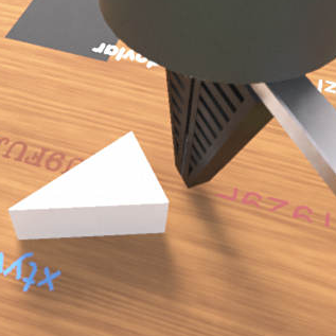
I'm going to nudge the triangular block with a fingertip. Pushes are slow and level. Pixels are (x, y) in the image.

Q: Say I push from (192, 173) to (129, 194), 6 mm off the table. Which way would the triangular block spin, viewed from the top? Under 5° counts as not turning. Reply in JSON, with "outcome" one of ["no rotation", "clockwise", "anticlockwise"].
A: {"outcome": "no rotation"}
